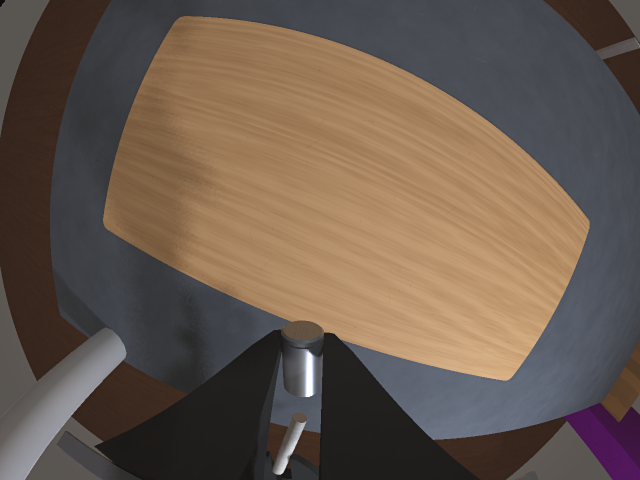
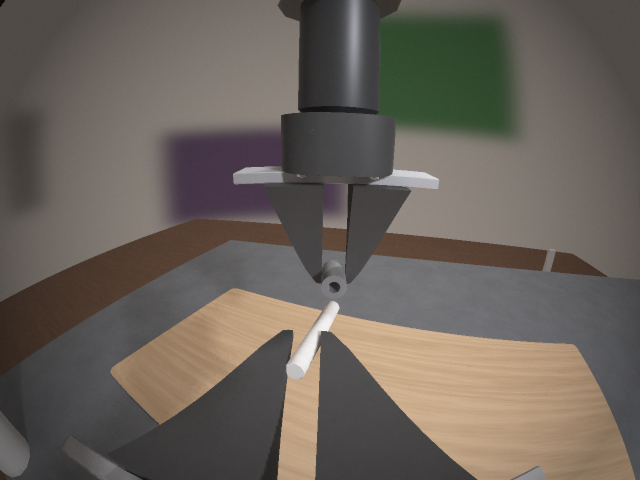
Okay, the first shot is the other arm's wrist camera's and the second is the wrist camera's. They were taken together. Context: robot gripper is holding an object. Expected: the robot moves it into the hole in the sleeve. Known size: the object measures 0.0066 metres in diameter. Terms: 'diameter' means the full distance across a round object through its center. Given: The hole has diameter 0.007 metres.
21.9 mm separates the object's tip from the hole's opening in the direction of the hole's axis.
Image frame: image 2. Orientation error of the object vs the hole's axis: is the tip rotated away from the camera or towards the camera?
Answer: Away

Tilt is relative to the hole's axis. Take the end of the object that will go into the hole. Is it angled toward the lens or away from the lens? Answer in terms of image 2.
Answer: Away from the lens
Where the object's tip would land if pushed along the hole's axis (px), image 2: x=331, y=287

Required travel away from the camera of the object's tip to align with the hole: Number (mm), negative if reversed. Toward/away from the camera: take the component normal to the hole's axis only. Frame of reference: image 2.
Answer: 0.3
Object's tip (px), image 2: x=332, y=307
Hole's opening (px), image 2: x=334, y=287
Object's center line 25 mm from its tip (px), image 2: x=317, y=332
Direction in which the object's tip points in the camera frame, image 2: [0.27, -0.18, 0.95]
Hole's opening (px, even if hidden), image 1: x=302, y=384

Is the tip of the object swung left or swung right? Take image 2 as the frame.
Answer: It's swung right.
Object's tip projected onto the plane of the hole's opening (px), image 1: x=299, y=384
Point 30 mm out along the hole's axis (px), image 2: x=335, y=316
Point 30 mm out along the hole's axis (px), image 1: x=302, y=427
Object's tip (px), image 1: x=299, y=417
